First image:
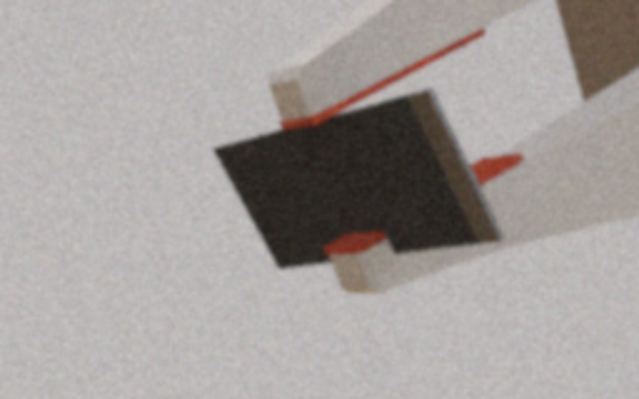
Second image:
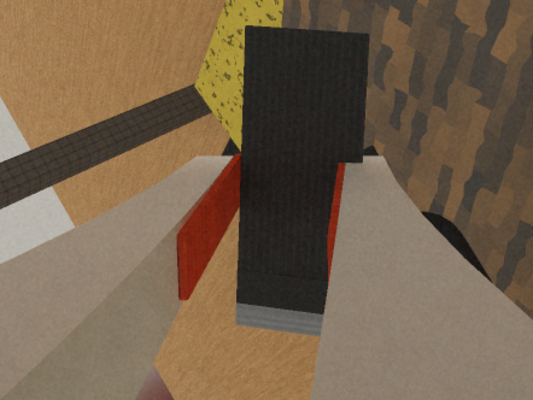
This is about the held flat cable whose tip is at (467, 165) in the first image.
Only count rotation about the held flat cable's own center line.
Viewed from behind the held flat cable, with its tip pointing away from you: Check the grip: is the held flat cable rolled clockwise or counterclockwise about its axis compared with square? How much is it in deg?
clockwise, 8 degrees
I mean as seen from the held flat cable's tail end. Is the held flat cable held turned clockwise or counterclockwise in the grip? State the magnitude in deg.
clockwise, 8 degrees
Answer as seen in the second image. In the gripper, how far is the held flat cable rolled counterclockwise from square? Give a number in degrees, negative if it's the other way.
-8
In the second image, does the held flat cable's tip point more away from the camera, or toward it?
away
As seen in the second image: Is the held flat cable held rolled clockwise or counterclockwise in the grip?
clockwise
